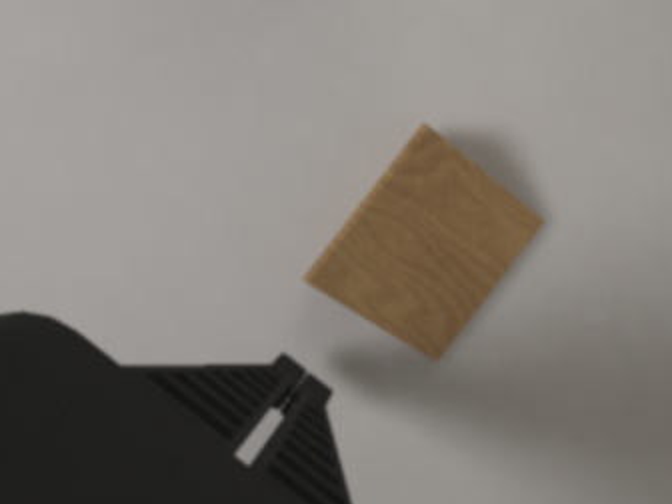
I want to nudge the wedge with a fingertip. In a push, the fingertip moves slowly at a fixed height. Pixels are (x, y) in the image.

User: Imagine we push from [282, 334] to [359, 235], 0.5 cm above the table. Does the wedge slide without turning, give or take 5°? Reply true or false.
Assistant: false
